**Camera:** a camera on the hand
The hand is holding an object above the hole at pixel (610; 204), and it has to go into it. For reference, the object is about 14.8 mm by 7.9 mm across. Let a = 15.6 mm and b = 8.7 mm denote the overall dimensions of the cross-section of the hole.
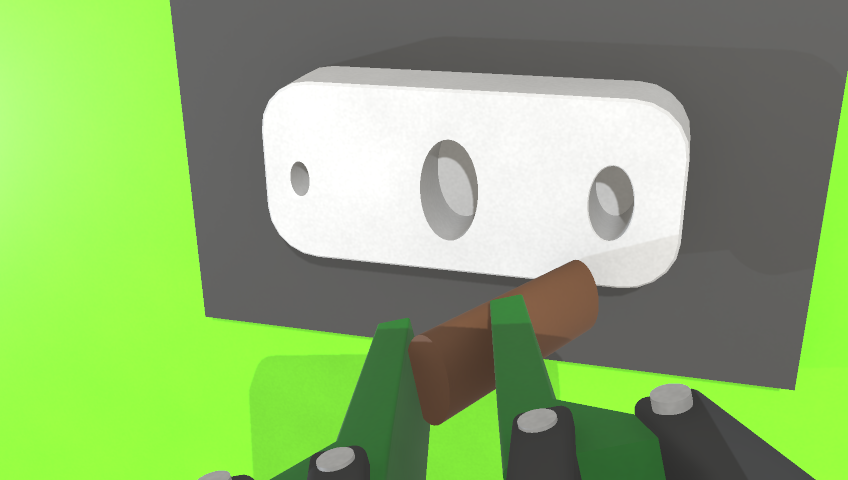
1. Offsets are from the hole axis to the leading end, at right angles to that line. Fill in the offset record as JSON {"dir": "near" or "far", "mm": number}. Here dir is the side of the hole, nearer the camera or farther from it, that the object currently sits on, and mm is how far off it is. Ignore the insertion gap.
{"dir": "far", "mm": 19.4}
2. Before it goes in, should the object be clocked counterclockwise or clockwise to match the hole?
clockwise
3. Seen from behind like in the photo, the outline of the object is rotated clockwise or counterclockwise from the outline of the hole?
counterclockwise
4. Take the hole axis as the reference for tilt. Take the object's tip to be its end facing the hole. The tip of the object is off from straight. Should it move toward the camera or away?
toward
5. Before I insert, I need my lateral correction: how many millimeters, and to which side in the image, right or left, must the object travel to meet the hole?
1.3 mm, right
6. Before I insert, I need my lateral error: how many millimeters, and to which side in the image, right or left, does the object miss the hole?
1.3 mm, left
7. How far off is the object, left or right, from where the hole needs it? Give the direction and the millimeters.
1.3 mm left
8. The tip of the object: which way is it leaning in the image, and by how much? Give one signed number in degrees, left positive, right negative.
-21°
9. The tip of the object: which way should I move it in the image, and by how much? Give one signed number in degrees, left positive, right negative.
21°
